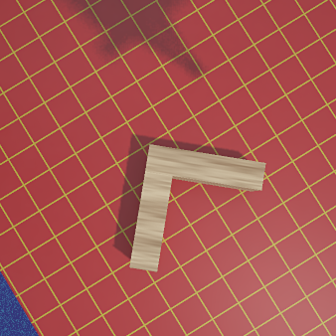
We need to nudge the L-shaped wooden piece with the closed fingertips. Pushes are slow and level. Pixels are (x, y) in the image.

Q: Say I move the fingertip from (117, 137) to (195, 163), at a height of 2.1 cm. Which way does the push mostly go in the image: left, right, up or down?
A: right

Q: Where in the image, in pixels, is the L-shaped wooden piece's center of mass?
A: (179, 192)

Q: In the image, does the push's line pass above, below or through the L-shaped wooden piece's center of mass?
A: Above it

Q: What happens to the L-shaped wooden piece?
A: It slides, and turns clockwise by about 30° (seen from above).
